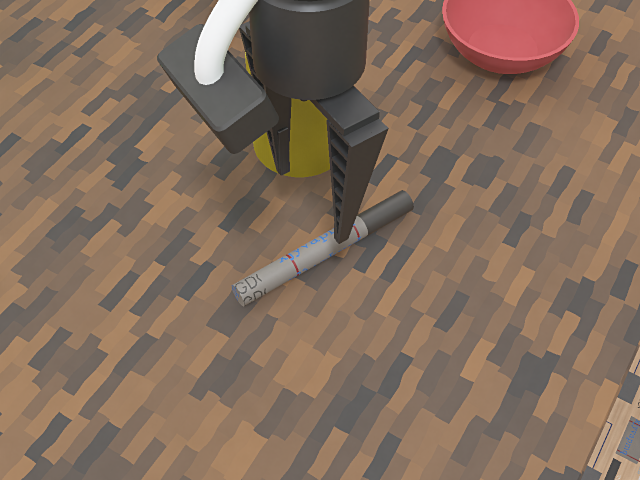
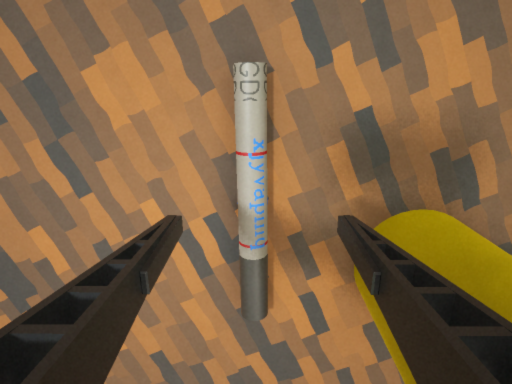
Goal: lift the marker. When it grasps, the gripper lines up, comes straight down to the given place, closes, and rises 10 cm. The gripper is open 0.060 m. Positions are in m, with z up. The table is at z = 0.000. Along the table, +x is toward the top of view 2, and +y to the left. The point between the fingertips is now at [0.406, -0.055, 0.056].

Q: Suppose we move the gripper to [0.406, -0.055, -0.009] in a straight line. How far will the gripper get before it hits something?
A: About 0.058 m
